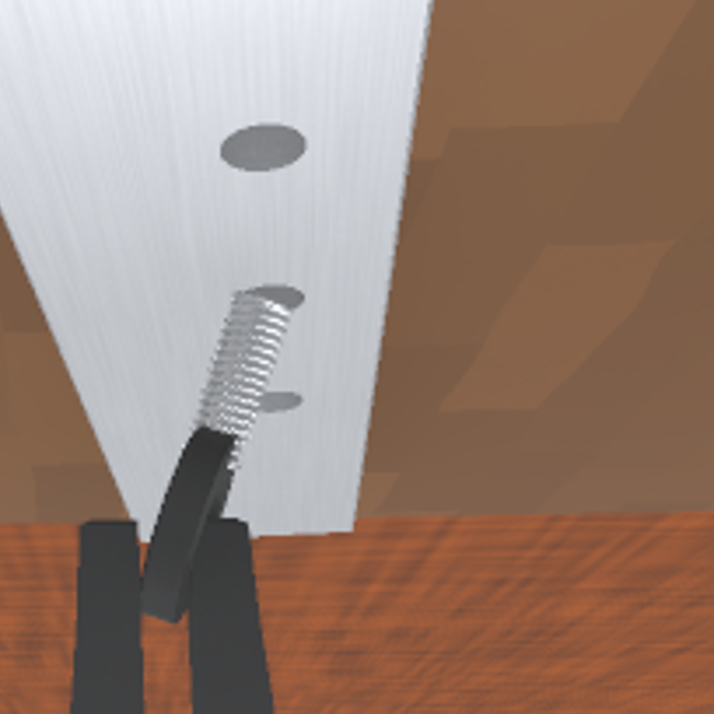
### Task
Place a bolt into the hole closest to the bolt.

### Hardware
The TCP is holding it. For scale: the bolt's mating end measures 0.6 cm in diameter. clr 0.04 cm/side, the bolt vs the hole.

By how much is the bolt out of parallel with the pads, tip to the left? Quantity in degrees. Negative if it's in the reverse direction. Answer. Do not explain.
-19
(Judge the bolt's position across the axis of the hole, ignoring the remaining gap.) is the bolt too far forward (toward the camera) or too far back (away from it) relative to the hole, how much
too far forward, 7 mm
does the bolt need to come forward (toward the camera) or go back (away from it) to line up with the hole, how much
back, 7 mm
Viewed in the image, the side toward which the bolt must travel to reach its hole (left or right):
Right
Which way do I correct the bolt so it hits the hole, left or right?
right
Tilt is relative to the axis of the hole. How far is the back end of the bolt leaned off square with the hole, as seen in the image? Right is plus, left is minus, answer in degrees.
-21°
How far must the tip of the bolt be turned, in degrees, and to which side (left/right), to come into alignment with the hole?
21 degrees, left
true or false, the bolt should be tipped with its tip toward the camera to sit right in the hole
false
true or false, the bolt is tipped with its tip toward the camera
true
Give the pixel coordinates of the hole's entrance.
(269, 300)
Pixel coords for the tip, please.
(263, 301)
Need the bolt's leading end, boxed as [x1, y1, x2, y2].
[233, 290, 293, 311]
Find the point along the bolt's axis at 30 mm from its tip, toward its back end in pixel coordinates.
(160, 612)
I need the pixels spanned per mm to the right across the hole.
10.4
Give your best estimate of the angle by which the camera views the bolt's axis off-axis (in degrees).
81°
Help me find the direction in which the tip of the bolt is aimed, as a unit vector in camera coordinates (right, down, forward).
[0.31, -0.95, -0.05]
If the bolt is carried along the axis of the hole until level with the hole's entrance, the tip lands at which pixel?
(261, 268)
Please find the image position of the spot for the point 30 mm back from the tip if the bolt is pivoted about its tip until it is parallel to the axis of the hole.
(280, 623)
